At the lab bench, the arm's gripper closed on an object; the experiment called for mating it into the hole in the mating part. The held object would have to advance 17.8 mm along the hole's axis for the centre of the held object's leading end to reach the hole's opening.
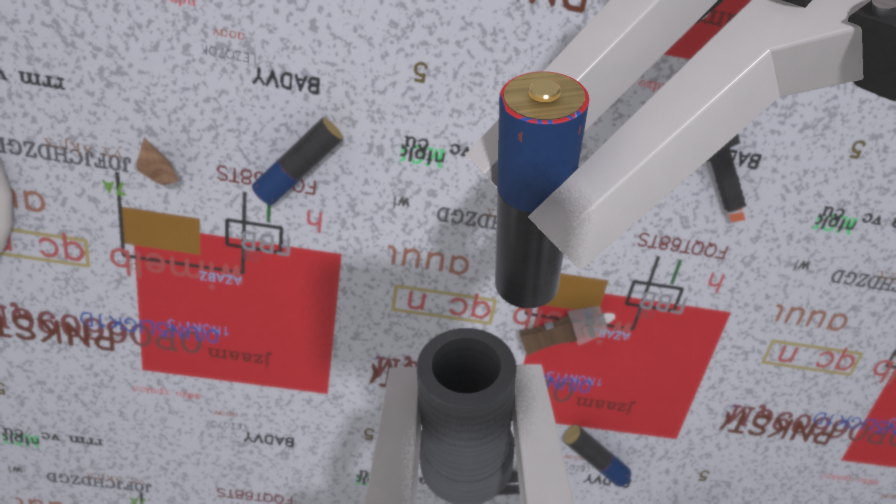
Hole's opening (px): [466, 364]
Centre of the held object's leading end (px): [526, 283]
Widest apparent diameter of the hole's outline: 69 px
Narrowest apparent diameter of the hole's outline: 55 px
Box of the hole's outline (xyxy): [431, 337, 500, 393]
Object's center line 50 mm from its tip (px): [544, 94]
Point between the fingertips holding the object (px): [519, 209]
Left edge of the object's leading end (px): [495, 282]
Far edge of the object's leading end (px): [526, 259]
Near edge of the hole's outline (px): [463, 393]
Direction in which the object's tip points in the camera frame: [0.04, 0.65, 0.76]
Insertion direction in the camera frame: [0.02, 0.76, 0.65]
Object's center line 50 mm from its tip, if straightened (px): [546, 70]
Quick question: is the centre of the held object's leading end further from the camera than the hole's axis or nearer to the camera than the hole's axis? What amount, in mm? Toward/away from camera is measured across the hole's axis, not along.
Further, 10.0 mm
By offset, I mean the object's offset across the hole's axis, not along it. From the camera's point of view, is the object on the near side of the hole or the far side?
The far side.
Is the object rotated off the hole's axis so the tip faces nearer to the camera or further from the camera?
Further
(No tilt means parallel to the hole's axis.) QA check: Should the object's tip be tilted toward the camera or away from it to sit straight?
The tip should be tilted 9.1° toward the camera.
